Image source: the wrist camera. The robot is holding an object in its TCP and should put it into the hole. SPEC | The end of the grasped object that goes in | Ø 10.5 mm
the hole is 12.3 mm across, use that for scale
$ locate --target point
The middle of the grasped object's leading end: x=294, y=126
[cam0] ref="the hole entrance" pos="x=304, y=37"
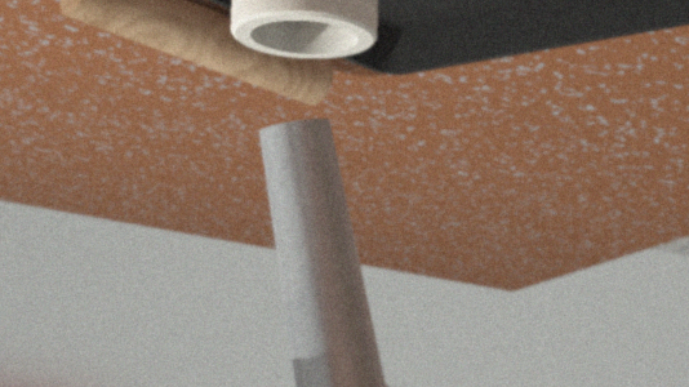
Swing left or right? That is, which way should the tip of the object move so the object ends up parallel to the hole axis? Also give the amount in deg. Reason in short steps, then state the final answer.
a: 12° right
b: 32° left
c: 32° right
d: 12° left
Tip at x=294, y=126
20 mm back along its center line: x=324, y=293
If it were straight, that would be at x=289, y=295
The difference has a component of 35.0 px right
At about 8.6 px/mm, that's 35.0 / 8.6 = 4.1 mm
Its tail end leans asin(4.1 / 20) = 12° that way, so its tip points left
Answer: a
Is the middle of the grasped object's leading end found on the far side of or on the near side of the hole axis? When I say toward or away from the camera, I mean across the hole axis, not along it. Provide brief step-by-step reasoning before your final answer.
Tip at x=294, y=126, hole at x=304, y=37
Gap along the axis ≈ 9.0 mm
Pushed straight in, it lands at x=296, y=52
Its miss has a component of 14.7 px to the far side
Scale that way ≈ 2.6 px/mm
Offset = 14.7 / 2.6 = 5.7 mm
Answer: far side
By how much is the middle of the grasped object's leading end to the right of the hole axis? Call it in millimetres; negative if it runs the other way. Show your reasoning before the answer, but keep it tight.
Tip at x=294, y=126, hole at x=304, y=37
Gap along the axis ≈ 9.0 mm
Pushed straight in, it lands at x=296, y=52
Its miss has a component of 7.1 px left
Scale that way ≈ 8.63 px/mm
Offset = 7.1 / 8.63 = 0.8 mm
Answer: -0.8
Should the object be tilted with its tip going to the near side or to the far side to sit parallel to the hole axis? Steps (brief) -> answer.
If it were straight, the object would be seen about 77° from end-on
It's seen about 82° from end-on
Its tail end leans 82 - 77 = 5° to the far side, so its tip points to the near side
Answer: far side
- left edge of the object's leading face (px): x=259, y=132
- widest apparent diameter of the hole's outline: 108 px
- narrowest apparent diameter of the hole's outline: 33 px
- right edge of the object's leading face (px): x=329, y=120
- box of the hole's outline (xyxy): [250, 20, 357, 53]
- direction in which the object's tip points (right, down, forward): [-0.18, -0.98, 0.01]
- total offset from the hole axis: 5.7 mm
